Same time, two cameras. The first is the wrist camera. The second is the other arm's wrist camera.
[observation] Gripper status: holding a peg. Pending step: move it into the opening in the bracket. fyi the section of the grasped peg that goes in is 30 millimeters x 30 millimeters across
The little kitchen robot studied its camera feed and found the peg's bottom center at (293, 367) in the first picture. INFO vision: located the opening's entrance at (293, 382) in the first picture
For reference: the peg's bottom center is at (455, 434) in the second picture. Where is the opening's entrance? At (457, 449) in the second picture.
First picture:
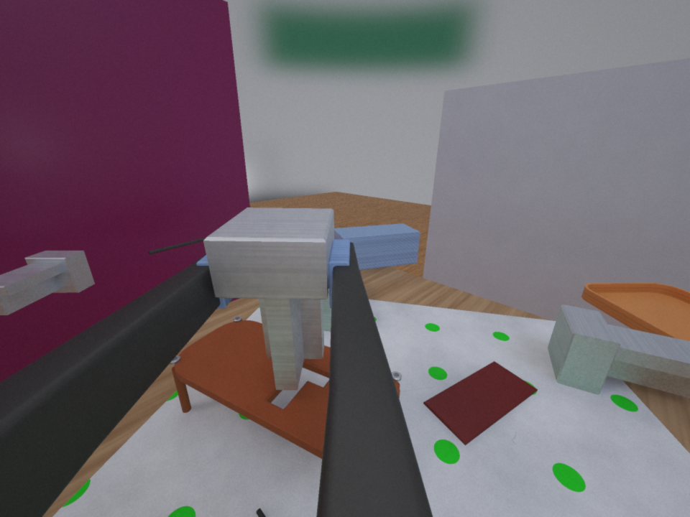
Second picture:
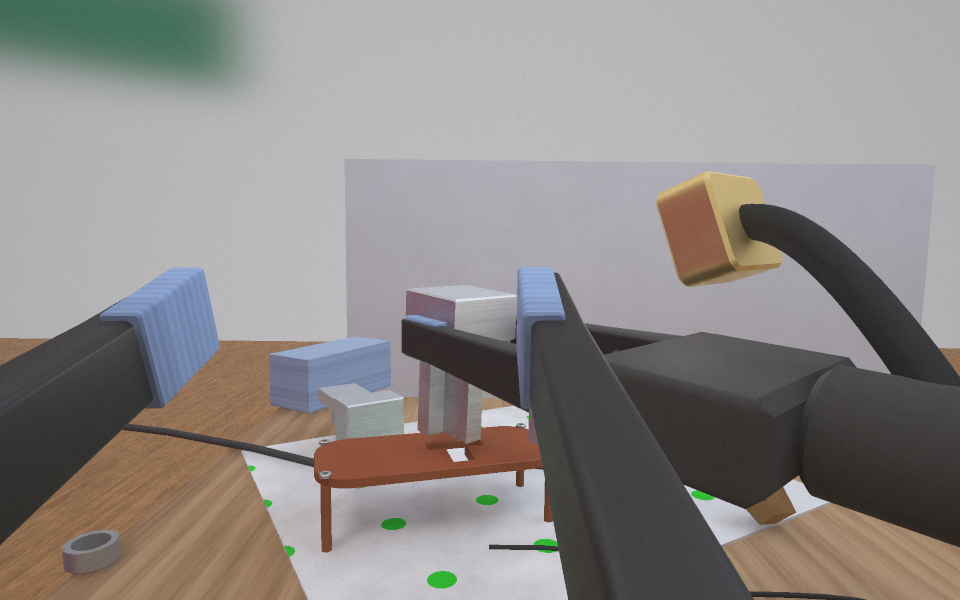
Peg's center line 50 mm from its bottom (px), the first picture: (285, 283)
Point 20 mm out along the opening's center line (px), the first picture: (291, 351)
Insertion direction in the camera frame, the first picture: [-0.01, 0.94, 0.35]
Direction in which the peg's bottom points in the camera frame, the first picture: [-0.01, 0.91, 0.41]
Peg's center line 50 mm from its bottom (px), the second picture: (459, 345)
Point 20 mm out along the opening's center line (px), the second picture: (457, 414)
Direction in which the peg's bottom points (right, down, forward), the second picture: [-0.05, 0.99, 0.15]
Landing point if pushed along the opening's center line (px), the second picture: (455, 449)
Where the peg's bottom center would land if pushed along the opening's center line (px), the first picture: (293, 379)

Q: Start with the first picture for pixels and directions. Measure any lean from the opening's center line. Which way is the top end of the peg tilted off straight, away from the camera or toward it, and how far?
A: Toward the camera, 3 degrees

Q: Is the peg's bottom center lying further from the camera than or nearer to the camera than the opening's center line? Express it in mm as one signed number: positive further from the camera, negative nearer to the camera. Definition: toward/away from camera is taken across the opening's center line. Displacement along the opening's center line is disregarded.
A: 1

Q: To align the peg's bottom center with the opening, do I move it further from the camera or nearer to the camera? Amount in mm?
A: Nearer, 1 mm

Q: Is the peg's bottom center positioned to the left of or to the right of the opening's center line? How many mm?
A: 0 mm

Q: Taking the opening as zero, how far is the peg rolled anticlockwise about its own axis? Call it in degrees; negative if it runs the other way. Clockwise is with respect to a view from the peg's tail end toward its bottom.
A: 26

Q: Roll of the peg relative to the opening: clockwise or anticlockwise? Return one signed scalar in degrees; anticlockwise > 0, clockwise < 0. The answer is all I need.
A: 26

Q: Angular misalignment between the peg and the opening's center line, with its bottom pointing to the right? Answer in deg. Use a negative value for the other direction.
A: 1

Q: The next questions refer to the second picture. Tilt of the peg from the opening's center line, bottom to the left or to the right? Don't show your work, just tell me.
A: Left
